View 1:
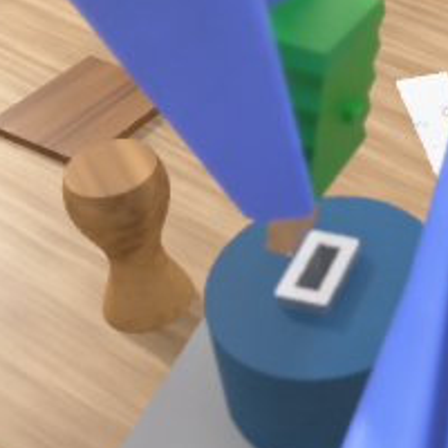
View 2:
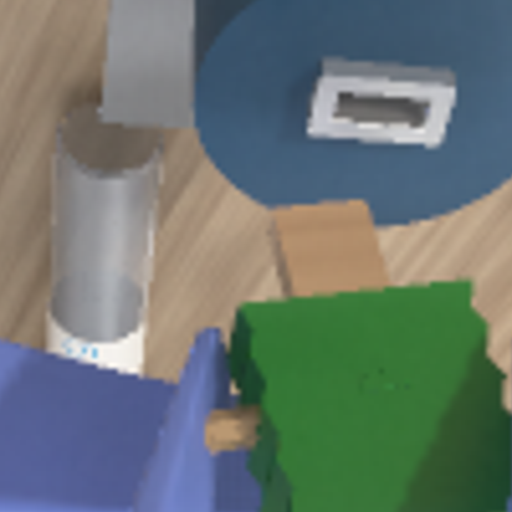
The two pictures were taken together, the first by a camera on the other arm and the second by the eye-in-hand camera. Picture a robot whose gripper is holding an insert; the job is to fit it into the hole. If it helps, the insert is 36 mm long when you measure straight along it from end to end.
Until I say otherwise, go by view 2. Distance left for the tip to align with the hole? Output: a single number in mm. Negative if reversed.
-7.6

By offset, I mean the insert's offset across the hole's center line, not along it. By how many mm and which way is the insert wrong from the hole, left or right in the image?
7.6 mm left

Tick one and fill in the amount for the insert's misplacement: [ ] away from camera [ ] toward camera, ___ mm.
Toward camera, 1.4 mm

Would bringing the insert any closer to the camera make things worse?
Yes

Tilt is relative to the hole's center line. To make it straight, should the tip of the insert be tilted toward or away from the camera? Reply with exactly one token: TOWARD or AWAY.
AWAY

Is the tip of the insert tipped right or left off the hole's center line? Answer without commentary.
Left

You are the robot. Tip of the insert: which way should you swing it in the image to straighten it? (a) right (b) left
a

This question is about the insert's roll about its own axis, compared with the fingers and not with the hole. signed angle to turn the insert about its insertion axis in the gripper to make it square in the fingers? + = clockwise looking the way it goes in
-17.3°

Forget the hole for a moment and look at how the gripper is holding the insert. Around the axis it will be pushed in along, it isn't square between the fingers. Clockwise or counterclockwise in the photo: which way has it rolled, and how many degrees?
clockwise, 17.3 degrees

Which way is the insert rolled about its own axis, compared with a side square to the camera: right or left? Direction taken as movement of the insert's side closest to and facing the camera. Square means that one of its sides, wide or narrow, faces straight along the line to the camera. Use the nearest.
Right
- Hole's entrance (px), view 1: (318, 266)
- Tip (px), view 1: (291, 235)
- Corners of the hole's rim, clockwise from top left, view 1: (318, 242), (341, 247), (318, 291), (294, 286)
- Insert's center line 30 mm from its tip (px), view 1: (313, 54)
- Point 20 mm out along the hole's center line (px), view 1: (306, 174)
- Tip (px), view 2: (315, 214)
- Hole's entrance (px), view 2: (381, 111)
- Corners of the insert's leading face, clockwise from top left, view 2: (273, 207), (362, 199), (355, 220), (268, 229)
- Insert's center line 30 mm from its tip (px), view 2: (393, 488)
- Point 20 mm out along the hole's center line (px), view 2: (398, 254)
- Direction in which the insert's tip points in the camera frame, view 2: [-0.27, -0.86, 0.43]
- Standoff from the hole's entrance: 15.0 mm
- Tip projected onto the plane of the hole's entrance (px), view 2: (308, 108)
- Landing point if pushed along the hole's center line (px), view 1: (301, 302)

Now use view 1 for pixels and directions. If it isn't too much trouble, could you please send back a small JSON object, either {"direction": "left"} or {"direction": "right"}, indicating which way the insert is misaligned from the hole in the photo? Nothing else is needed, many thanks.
{"direction": "left"}

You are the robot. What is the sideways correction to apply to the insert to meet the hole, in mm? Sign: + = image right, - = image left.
+3.3 mm
